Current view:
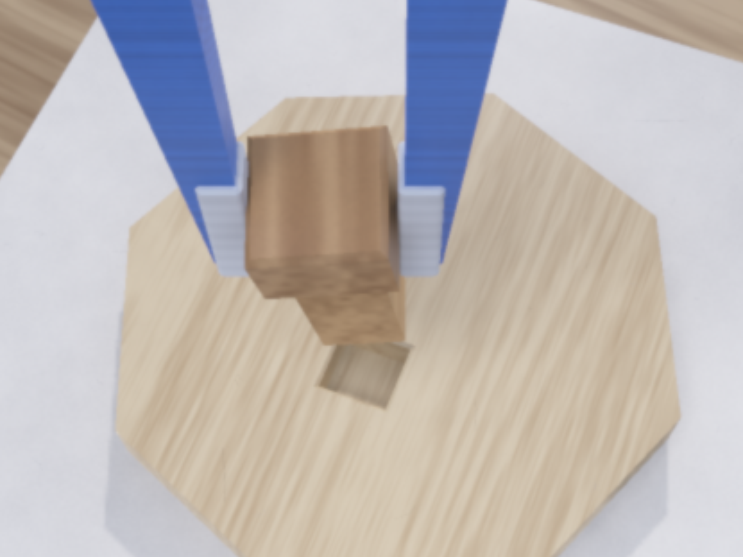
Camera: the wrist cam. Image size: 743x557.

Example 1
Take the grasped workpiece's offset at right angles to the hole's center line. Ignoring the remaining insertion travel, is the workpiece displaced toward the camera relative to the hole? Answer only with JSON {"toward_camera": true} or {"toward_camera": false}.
{"toward_camera": true}

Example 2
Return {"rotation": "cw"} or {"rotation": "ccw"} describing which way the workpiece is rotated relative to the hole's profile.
{"rotation": "ccw"}

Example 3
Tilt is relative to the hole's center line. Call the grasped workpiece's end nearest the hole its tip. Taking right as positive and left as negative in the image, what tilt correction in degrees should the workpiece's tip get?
-8°

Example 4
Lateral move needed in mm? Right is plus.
-0.6 mm

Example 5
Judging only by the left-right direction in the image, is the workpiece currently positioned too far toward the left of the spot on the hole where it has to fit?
No

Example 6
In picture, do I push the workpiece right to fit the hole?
No

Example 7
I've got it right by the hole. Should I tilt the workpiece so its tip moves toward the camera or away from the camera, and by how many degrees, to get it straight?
Tip toward the camera, 7°
